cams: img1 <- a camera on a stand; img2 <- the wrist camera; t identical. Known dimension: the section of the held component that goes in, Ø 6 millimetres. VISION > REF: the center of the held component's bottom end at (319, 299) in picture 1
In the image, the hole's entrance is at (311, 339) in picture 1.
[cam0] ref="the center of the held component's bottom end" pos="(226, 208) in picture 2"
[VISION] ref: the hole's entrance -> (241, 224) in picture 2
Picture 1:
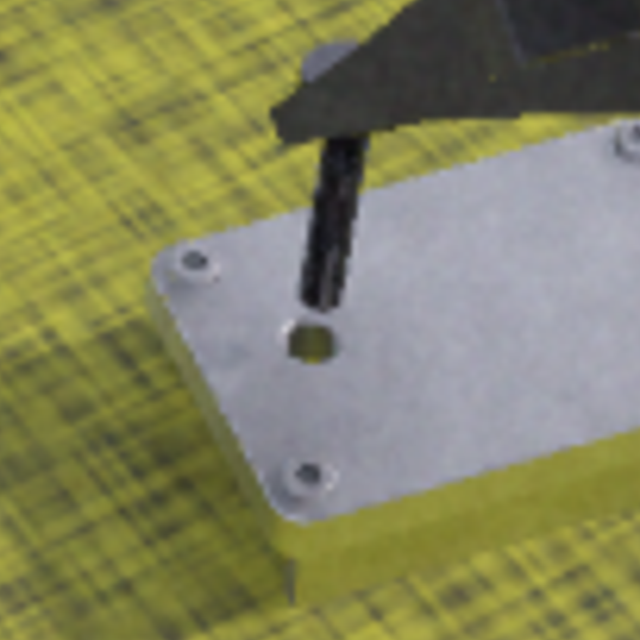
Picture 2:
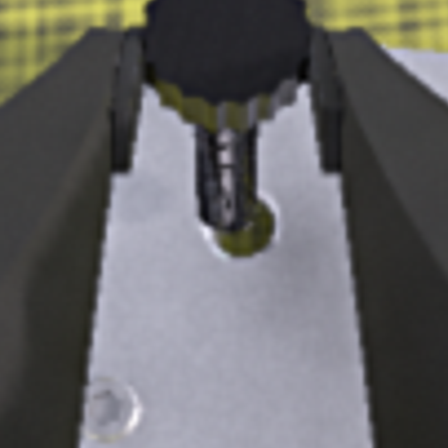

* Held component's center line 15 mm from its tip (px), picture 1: (334, 207)
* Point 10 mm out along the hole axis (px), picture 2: (224, 198)
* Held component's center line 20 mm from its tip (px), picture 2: (226, 117)
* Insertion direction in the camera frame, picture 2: [0.18, 0.48, 0.86]
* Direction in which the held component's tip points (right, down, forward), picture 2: [0.00, 0.62, 0.79]
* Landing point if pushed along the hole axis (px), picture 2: (241, 231)
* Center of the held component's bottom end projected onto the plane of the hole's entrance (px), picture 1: (314, 343)

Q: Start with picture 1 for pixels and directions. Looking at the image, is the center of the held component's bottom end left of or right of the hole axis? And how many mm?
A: 0 mm

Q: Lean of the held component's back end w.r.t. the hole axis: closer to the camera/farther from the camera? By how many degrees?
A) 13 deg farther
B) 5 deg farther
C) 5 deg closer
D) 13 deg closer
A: A

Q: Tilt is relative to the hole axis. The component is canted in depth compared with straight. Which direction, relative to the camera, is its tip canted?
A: Toward the camera

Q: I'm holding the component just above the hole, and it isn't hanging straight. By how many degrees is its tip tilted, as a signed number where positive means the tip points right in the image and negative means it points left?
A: -3°

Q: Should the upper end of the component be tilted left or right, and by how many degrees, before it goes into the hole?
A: Left, 3 degrees

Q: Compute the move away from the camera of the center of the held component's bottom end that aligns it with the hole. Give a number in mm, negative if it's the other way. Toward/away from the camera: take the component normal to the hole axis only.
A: 1
